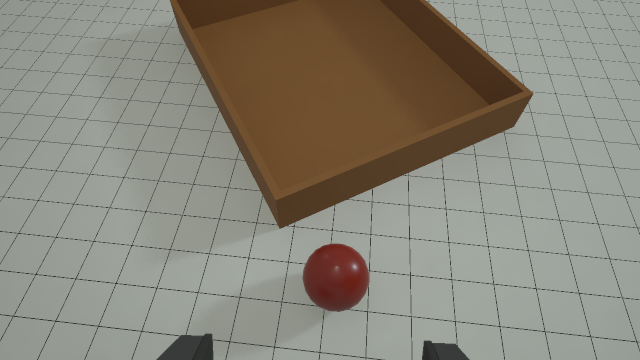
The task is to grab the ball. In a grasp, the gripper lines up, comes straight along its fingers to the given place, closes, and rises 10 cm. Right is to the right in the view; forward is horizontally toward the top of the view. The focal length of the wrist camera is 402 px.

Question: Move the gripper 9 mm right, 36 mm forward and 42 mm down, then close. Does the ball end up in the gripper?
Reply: No

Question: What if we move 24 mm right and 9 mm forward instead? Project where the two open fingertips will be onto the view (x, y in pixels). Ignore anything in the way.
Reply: (295, 319) and (495, 325)

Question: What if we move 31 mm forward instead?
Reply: (227, 253) and (408, 258)
